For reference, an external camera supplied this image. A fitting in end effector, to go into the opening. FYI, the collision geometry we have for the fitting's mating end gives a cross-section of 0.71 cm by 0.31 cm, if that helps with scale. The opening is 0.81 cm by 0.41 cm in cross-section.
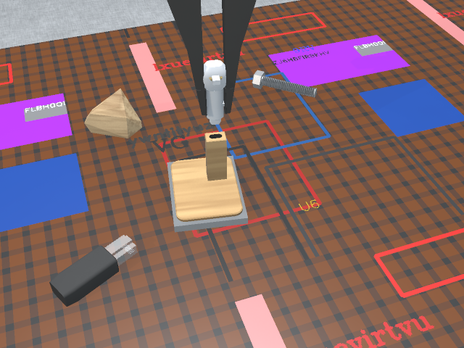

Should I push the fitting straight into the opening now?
Yes. It's lined up and straight, so slide it straight in.
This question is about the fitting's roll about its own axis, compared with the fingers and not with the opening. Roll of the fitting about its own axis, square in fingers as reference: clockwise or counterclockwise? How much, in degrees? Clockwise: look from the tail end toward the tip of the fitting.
Unclear from this view: somewhere between 12.0° clockwise and 21.0° counterclockwise. I'd look again from closer, or from another side.
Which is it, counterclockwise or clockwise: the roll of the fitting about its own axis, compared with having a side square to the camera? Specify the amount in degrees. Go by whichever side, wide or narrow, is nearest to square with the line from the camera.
Can't tell exactly from this view: probably between 15.0° clockwise and 17.0° counterclockwise. A closer look or another angle would help.
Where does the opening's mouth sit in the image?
(215, 136)
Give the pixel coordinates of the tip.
(215, 123)
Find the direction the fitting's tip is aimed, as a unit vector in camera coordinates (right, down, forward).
[0.00, 0.73, 0.68]
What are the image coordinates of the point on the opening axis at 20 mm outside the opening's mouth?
(215, 110)
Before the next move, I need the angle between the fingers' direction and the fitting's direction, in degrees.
9.0
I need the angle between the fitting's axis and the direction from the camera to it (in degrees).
52.1
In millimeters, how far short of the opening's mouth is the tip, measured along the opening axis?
10.3 mm
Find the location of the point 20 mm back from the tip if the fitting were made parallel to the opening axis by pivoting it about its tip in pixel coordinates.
(214, 96)
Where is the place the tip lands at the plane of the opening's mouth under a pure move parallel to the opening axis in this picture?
(215, 136)
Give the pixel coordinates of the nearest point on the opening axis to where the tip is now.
(215, 123)
